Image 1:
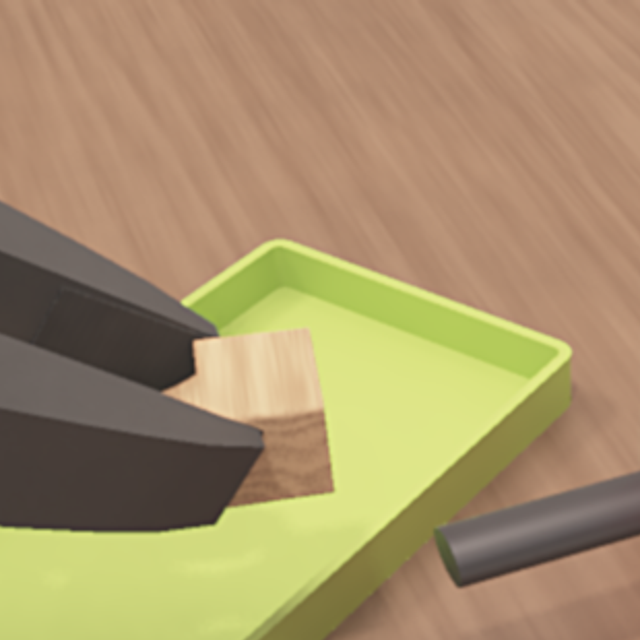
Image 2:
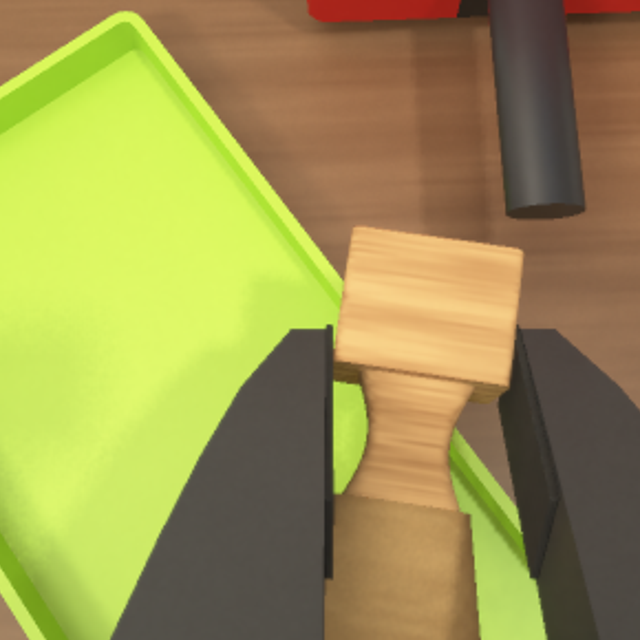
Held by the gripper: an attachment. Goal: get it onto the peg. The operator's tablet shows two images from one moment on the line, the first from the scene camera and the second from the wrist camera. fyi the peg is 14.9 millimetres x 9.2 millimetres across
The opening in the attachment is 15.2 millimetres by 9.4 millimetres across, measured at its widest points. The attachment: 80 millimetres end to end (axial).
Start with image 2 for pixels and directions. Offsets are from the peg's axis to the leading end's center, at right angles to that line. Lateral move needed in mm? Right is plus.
20 mm
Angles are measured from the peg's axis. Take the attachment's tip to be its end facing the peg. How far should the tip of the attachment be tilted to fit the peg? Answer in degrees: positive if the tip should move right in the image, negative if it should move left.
-11°
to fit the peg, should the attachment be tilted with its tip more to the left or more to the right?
left
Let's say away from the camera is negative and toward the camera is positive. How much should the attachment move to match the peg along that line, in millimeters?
-26 mm
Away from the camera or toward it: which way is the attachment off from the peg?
toward
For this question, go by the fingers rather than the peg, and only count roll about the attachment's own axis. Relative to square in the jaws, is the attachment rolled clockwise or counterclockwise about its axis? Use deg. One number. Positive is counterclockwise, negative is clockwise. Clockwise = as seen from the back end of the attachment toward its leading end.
0
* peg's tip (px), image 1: (447, 557)
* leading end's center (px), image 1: (322, 409)
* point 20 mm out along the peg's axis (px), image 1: (342, 587)
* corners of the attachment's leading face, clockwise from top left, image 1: (309, 323), (325, 407), (336, 496), (320, 411)
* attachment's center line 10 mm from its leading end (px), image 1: (267, 416)
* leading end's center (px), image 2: (431, 255)
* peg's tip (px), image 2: (545, 211)
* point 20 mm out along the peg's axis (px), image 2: (556, 316)
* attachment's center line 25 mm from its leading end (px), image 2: (411, 409)
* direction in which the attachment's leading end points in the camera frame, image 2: [0.15, -0.96, 0.23]
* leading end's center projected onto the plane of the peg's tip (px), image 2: (426, 173)
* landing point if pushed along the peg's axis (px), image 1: (395, 391)
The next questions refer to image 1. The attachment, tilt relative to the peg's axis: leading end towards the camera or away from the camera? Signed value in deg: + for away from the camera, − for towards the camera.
-8
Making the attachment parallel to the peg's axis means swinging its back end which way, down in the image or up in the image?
down
